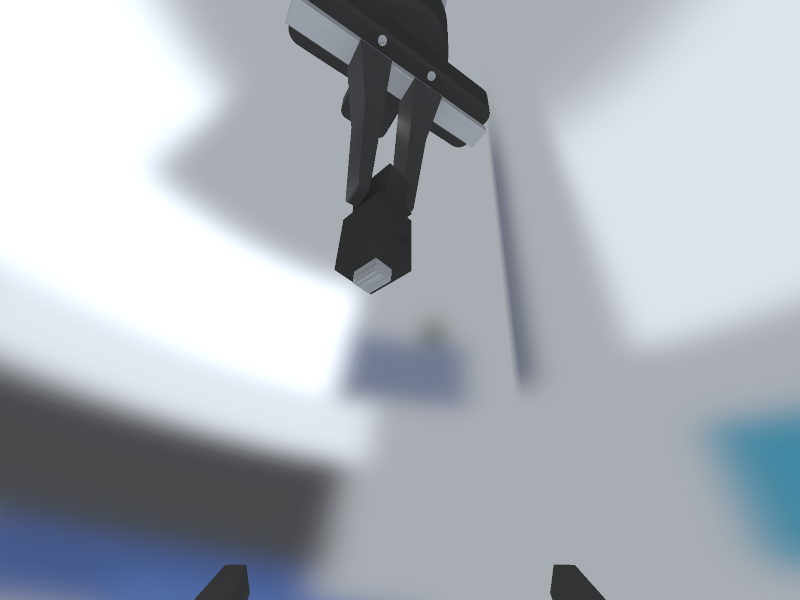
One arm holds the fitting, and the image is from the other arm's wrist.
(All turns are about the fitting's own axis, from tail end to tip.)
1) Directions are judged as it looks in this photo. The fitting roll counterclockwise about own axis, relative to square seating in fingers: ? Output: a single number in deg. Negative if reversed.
-16
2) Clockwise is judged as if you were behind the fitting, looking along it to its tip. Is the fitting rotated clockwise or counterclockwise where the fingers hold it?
Counterclockwise
